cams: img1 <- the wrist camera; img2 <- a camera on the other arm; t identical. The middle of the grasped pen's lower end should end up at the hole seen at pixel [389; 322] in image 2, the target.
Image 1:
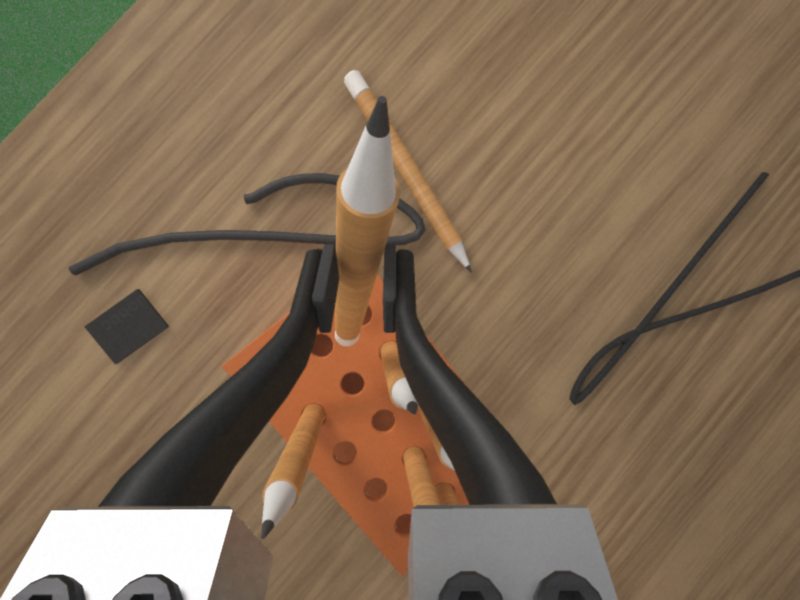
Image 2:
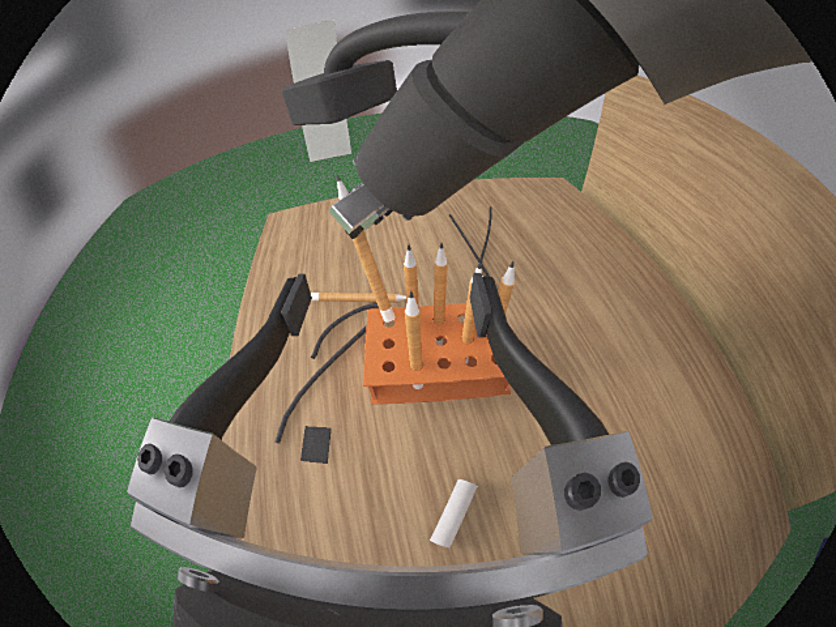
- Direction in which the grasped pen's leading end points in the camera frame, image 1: [-0.16, 0.30, 0.94]
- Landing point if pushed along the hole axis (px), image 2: x=391, y=330
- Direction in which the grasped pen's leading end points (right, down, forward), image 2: [0.25, 0.79, 0.56]
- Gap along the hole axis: 15 mm
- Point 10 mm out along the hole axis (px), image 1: x=360, y=316
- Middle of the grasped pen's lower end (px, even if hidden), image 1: x=346, y=334
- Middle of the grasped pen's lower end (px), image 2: x=389, y=319
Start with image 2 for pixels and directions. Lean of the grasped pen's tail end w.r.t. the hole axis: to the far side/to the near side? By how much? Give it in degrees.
17° to the far side
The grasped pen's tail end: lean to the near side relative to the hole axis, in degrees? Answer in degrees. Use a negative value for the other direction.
-17
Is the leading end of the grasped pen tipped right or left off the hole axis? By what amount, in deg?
9° right
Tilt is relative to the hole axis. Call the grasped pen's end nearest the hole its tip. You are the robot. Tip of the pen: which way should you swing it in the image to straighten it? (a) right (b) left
b
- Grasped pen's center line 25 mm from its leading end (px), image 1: x=349, y=319
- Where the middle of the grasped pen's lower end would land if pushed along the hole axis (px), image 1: x=348, y=330
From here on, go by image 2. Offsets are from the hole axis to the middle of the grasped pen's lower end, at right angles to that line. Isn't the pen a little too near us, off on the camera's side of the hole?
Yes
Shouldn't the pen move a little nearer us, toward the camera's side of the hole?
No
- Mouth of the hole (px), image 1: x=360, y=314
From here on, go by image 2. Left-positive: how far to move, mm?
1 mm
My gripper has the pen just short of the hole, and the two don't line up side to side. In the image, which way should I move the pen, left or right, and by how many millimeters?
Left, 1 mm
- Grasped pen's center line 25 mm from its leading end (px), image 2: x=380, y=293
